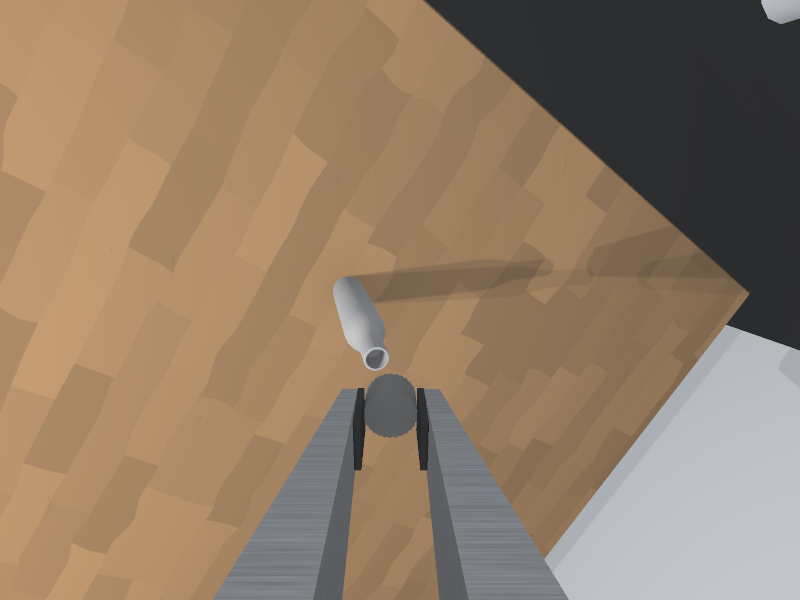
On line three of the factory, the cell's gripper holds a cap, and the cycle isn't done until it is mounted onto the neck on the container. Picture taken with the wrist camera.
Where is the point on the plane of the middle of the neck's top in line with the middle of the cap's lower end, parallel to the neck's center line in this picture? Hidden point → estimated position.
(376, 362)
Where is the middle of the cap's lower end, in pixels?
(390, 395)
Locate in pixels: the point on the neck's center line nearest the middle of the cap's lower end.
(390, 392)
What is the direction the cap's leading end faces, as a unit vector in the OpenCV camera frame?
[0.00, -0.30, 0.95]
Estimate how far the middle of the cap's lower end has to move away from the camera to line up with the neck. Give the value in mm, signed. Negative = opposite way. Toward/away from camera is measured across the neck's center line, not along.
-1.3
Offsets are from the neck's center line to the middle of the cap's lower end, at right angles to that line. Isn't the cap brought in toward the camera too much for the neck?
No
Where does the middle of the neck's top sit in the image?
(376, 359)
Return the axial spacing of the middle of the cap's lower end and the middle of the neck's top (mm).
27.1 mm
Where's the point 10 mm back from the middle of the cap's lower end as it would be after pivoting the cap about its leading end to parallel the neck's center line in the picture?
(397, 411)
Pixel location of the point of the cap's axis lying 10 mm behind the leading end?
(390, 411)
